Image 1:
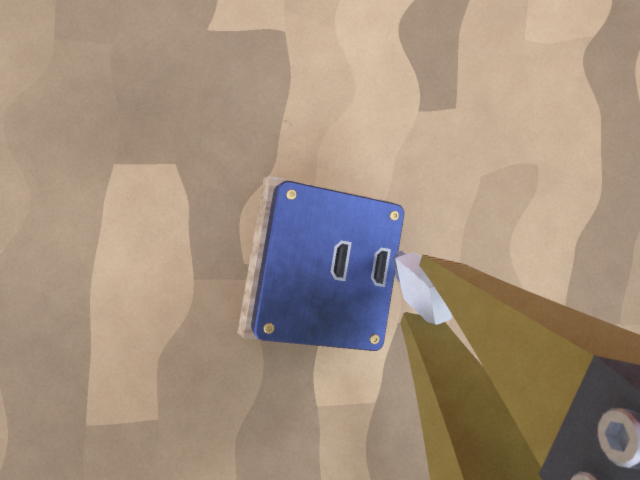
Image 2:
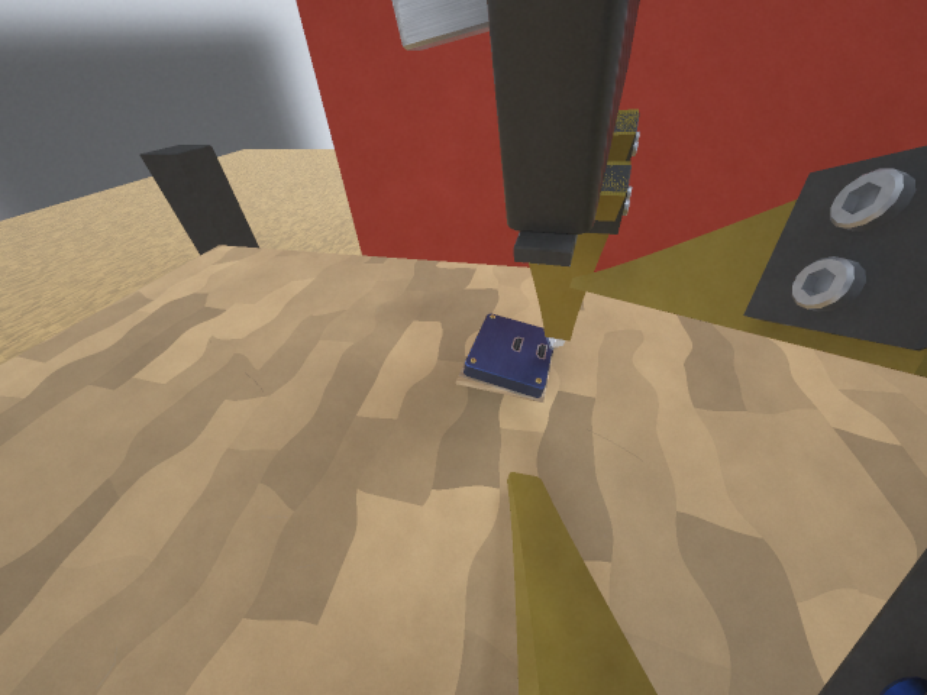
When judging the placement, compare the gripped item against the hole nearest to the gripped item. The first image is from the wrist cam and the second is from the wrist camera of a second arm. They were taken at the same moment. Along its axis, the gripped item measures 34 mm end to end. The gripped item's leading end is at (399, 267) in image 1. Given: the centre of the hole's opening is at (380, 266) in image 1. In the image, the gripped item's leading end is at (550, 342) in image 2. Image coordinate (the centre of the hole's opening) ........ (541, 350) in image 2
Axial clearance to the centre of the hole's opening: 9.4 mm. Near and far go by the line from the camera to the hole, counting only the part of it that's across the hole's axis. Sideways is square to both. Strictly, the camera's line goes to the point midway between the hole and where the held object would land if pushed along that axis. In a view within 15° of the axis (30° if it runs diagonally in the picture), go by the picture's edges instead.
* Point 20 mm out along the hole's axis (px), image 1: (402, 271)
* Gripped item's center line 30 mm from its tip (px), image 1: (434, 298)
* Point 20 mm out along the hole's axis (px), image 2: (549, 330)
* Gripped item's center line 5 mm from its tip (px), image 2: (552, 338)
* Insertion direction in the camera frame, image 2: [-0.10, 0.72, 0.69]
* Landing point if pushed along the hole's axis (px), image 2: (546, 351)
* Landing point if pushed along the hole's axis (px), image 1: (388, 265)
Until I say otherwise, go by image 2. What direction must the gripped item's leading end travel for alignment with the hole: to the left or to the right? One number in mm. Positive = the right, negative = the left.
-3.8
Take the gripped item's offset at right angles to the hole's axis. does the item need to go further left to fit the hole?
yes
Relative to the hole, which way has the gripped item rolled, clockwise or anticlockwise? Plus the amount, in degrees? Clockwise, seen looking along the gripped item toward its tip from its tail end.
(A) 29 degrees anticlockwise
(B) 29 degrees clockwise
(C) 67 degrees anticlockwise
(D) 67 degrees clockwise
A
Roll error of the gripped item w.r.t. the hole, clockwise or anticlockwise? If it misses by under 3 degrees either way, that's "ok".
Anticlockwise
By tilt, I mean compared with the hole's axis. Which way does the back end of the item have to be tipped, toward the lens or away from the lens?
Away from the lens
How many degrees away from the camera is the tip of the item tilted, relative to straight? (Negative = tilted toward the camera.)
17°
